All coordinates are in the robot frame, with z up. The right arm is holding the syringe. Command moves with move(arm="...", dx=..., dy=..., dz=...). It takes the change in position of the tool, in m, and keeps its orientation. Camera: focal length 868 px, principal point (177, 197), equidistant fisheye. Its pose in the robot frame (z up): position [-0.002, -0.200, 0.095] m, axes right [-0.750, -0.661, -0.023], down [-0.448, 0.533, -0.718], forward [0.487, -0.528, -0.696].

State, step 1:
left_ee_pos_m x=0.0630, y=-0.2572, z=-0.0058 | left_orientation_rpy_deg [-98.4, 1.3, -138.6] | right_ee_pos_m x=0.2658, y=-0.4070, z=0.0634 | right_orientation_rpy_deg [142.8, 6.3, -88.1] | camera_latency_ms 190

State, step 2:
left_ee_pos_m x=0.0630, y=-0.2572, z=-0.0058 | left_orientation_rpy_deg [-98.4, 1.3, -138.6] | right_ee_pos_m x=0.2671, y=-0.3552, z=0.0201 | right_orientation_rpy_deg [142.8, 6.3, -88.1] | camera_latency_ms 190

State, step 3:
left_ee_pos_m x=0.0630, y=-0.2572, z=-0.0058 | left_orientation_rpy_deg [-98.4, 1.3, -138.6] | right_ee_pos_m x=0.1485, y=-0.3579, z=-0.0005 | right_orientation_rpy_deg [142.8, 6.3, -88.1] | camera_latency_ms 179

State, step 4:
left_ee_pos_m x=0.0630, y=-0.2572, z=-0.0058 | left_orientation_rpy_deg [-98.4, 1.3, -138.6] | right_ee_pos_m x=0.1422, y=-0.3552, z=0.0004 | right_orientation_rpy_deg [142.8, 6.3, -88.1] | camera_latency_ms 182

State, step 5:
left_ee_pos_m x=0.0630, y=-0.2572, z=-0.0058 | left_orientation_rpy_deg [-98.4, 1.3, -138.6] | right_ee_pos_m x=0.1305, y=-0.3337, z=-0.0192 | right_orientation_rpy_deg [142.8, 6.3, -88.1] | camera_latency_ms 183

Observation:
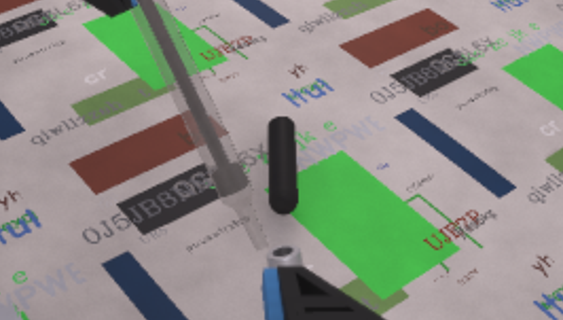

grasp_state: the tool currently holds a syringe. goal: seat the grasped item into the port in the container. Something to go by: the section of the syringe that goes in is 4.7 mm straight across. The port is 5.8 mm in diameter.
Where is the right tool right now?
x=0.1305, y=-0.3337, z=-0.0192
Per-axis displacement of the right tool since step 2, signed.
x=-0.1366, y=0.0215, z=-0.0393
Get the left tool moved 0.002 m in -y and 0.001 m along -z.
move(arm="left", dx=0.0000, dy=-0.0020, dz=-0.0010)
